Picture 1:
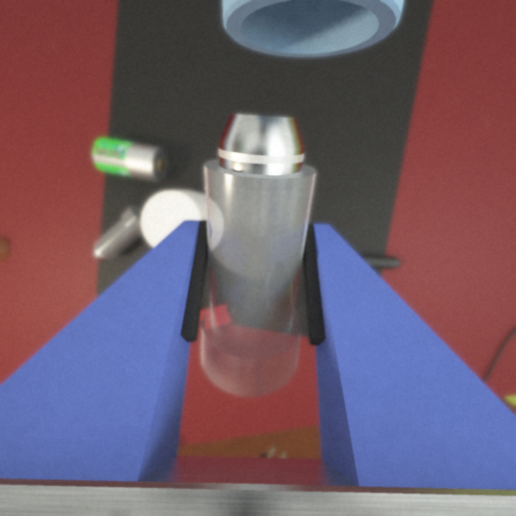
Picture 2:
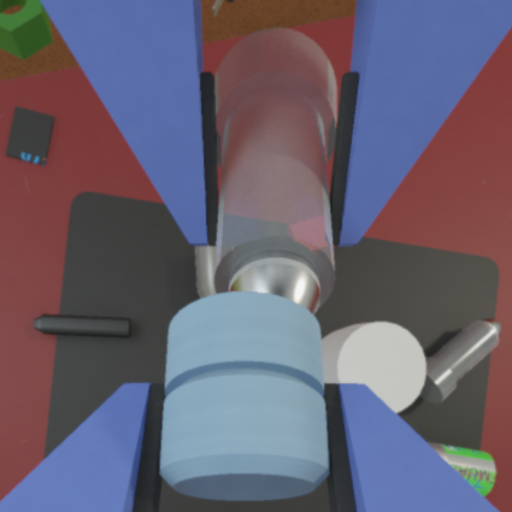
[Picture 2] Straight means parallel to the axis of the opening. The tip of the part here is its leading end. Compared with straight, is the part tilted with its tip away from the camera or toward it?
It's tilted with its tip toward the camera.
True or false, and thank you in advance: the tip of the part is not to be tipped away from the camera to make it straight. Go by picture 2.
False
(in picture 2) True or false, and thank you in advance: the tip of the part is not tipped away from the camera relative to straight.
True
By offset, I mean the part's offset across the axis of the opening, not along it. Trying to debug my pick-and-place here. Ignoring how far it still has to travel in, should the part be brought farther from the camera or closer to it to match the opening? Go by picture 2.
Closer
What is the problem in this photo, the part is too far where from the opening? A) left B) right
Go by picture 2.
B
